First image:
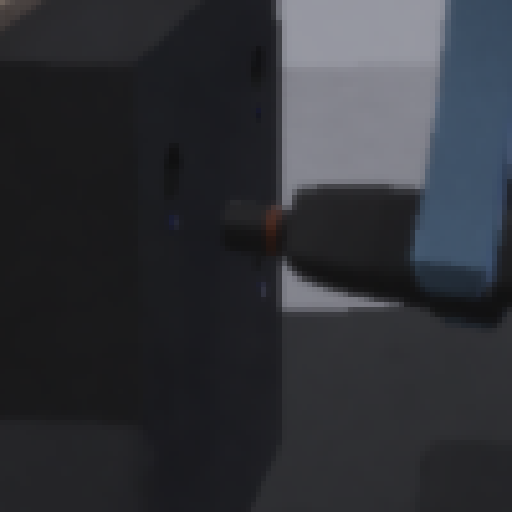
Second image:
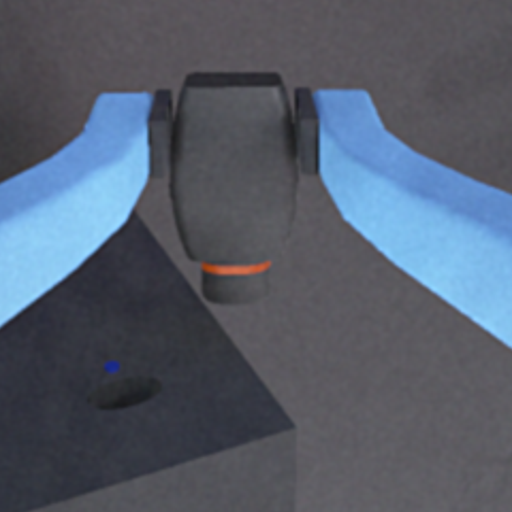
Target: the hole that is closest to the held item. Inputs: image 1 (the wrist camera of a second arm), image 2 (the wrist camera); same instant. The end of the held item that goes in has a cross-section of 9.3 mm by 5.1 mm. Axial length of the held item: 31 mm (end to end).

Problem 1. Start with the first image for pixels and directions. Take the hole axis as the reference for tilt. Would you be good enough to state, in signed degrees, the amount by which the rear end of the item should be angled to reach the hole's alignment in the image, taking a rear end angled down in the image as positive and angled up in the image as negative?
-6°

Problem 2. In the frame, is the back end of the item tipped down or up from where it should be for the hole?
down

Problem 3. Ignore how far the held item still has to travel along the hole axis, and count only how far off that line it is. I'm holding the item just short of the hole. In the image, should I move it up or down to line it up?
up

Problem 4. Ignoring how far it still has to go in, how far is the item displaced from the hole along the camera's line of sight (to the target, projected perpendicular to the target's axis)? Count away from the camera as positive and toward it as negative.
-15.8 mm
